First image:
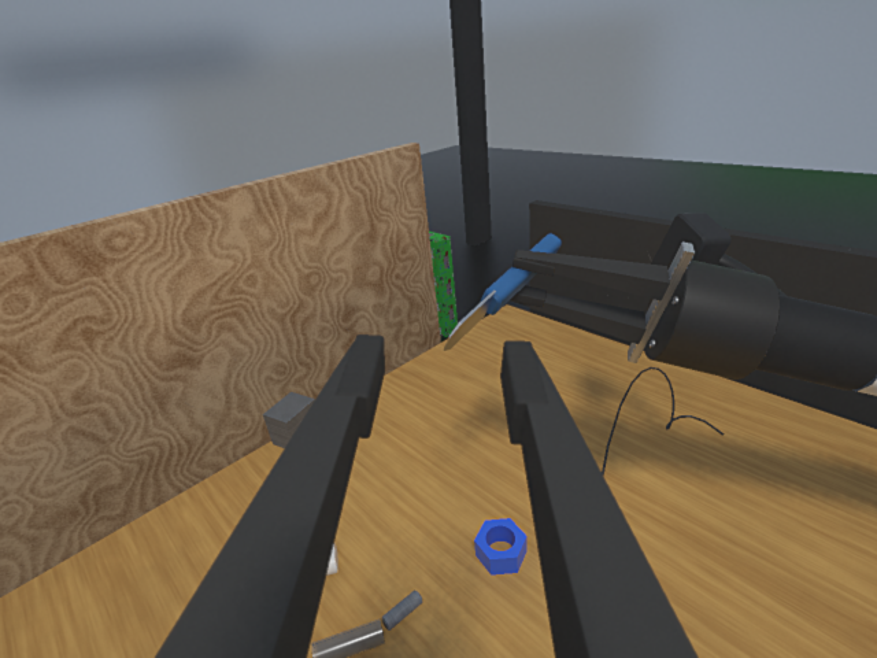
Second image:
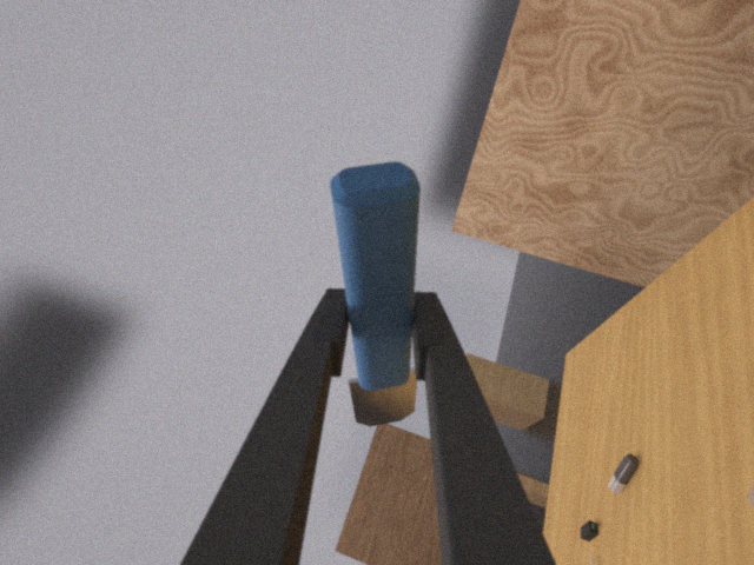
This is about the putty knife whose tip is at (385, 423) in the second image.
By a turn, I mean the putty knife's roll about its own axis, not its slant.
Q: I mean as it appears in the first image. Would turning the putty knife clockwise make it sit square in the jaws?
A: no

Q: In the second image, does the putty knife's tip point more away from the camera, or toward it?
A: away
